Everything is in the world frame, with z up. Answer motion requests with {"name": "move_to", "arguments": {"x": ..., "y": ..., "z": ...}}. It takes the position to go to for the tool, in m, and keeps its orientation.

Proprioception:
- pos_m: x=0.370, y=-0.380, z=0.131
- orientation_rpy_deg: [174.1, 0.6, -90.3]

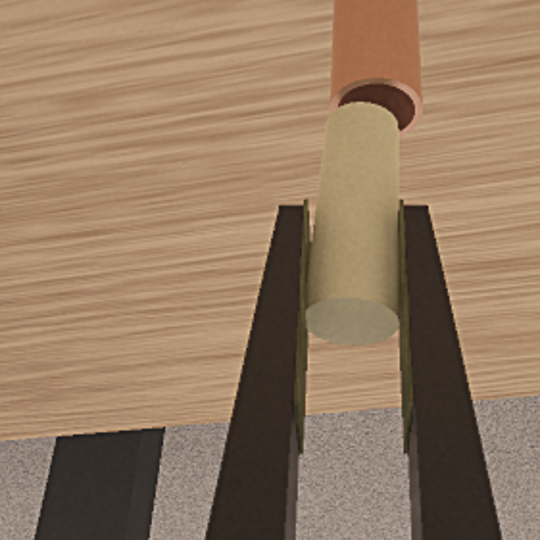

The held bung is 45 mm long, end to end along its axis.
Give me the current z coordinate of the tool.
0.131 m
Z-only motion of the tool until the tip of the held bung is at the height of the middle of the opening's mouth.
{"name": "move_to", "arguments": {"x": 0.370, "y": -0.380, "z": 0.125}}
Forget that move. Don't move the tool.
{"name": "move_to", "arguments": {"x": 0.370, "y": -0.380, "z": 0.131}}
